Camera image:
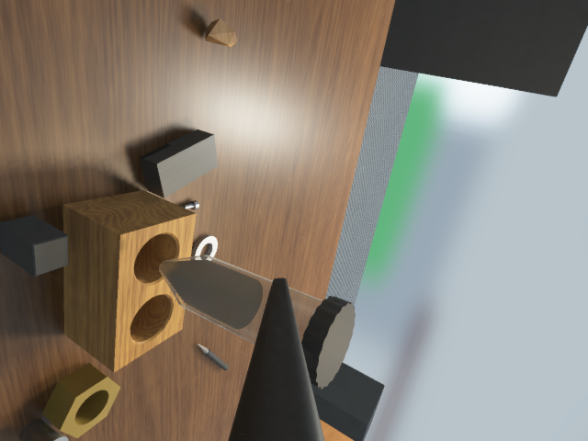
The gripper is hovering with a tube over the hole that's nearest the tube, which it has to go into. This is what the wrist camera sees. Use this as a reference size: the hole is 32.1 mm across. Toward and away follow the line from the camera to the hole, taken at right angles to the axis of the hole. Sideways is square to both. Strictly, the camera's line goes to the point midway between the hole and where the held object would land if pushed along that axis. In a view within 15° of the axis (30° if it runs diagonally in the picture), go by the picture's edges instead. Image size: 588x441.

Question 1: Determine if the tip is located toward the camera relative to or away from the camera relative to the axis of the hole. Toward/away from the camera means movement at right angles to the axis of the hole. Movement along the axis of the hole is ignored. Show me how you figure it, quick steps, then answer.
Tip at [164, 266], hole at [158, 259]
Gap along the axis ≈ 17.7 mm
Pushed straight in, it lands at [142, 254]
Its miss has a component of 15.9 px toward the camera
Scale that way ≈ 1.15 px/mm
Offset = 15.9 / 1.15 = 13.8 mm
Final answer: Toward
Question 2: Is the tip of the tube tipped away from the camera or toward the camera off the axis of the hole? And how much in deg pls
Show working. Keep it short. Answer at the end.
If it were straight, the tube would be seen about 52° from end-on
It's seen about 46° from end-on
Its back end leans 52 - 46 = 6° toward the camera, so its tip points away from the camera
Final answer: 6° away
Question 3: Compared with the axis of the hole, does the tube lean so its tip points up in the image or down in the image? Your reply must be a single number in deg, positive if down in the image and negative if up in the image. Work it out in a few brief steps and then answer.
Tip at [164, 266]
50 mm back along its center line: [234, 298]
If it were straight, that would be at [236, 305]
The difference has a component of 5.7 px up in the image
At about 2.14 px/mm, that's 5.7 / 2.14 = 2.7 mm
Its back end leans asin(2.7 / 50) = 3° that way, so its tip points down in the image
Final answer: 3
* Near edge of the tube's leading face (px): [160, 264]
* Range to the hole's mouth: 23.5 cm
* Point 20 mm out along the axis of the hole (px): [182, 272]
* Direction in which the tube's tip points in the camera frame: [-0.85, -0.23, 0.48]
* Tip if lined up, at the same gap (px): [179, 270]
